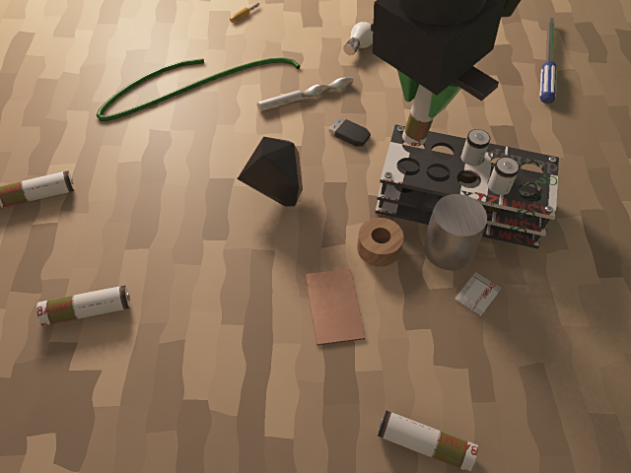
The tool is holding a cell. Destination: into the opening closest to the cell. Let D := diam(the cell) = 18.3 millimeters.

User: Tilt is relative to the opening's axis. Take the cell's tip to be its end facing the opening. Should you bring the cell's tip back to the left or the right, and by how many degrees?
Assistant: The right, 6°
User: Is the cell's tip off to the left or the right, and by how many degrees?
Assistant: The left, 6°
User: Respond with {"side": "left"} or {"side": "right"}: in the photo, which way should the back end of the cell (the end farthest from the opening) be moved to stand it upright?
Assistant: {"side": "left"}
